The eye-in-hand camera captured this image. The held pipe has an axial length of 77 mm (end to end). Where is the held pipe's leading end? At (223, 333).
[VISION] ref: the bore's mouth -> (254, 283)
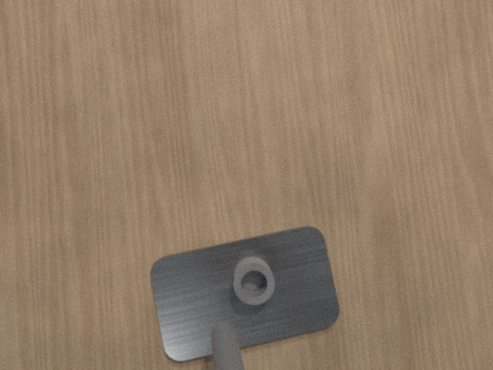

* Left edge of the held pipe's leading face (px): (211, 335)
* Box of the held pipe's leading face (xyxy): [211, 321, 234, 346]
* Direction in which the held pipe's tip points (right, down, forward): [-0.16, 0.06, 0.99]
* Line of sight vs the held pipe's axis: 24°
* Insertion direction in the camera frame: [-0.04, 0.04, 1.00]
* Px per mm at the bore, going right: 2.3
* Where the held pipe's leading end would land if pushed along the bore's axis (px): (223, 324)
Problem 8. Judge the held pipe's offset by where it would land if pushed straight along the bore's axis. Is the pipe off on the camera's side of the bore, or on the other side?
the other side
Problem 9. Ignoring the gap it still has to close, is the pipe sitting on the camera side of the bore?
No
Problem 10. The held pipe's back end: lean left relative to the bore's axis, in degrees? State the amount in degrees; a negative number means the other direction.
-7
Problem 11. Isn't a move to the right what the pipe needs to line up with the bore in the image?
Yes
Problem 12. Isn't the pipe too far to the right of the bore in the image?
No
